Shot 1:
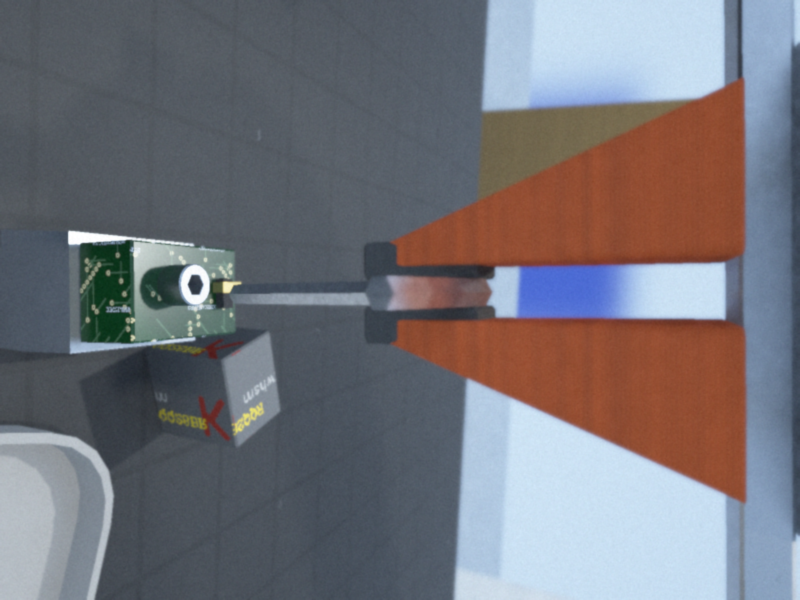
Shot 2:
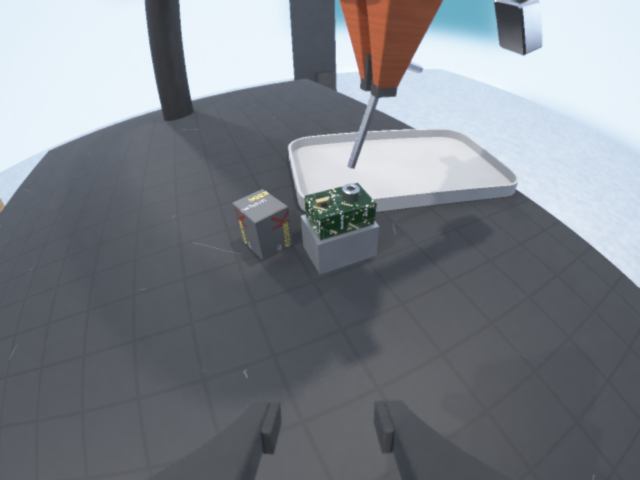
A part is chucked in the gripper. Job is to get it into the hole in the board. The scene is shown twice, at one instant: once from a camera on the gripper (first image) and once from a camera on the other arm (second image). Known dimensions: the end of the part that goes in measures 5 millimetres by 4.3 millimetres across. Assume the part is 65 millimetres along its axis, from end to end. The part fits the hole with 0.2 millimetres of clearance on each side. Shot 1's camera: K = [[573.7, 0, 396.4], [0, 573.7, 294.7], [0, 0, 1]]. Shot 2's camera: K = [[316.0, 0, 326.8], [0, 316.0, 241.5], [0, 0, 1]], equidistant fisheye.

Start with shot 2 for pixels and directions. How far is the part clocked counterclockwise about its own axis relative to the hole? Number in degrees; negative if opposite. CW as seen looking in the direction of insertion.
0
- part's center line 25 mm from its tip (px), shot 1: [311, 293]
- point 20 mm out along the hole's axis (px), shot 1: [266, 283]
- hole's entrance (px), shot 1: [195, 284]
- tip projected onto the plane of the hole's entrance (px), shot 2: [349, 185]
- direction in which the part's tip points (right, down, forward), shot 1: [-0.77, 0.00, 0.64]
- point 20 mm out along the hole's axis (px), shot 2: [352, 157]
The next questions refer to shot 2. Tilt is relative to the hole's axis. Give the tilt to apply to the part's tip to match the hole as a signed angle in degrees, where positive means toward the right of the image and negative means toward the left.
+14°
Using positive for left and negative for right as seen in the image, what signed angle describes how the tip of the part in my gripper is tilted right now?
14°
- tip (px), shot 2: [350, 167]
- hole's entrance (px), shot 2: [350, 187]
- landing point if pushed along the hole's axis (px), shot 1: [194, 294]
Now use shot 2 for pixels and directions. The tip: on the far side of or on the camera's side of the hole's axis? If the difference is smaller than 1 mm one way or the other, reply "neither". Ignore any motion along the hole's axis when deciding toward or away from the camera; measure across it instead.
far side
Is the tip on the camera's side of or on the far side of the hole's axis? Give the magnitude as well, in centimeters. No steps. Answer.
0.22 cm to the far side
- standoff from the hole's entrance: 1.24 cm
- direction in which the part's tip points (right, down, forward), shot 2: [-0.26, 0.77, 0.58]
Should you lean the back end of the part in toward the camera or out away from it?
toward
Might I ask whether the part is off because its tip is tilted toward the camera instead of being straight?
Yes
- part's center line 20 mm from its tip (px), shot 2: [362, 133]
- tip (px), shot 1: [237, 293]
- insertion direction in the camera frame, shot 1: [-0.92, 0.01, 0.39]
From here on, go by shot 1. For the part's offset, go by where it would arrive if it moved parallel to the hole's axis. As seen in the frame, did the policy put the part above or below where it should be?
Below
